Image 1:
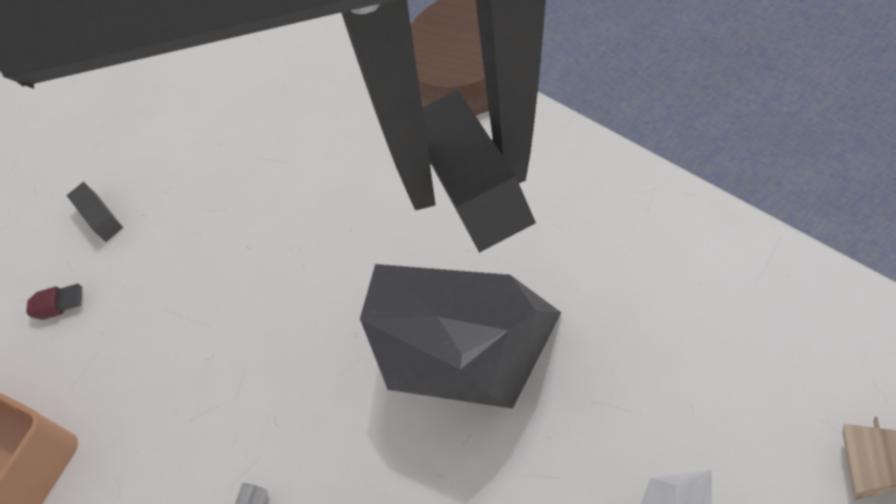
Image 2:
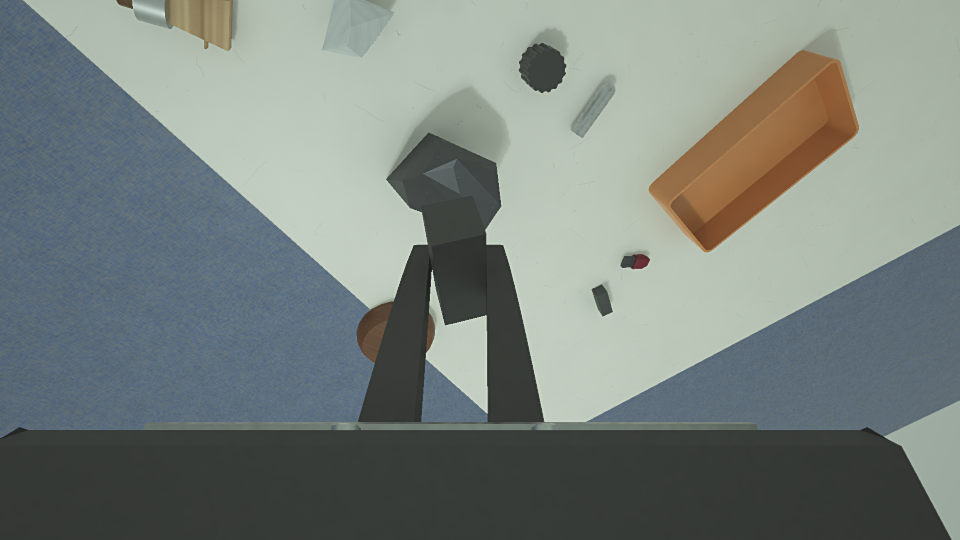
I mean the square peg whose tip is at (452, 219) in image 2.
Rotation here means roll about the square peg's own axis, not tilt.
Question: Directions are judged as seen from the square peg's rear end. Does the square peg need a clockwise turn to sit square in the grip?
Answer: No

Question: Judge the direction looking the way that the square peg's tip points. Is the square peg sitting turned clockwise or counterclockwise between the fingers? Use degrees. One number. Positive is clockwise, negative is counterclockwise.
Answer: 15

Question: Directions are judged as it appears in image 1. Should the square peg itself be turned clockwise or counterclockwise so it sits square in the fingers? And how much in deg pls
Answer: Clockwise, 15 degrees

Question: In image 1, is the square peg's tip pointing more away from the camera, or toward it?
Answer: Toward

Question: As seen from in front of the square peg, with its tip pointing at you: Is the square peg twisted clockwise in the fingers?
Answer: No
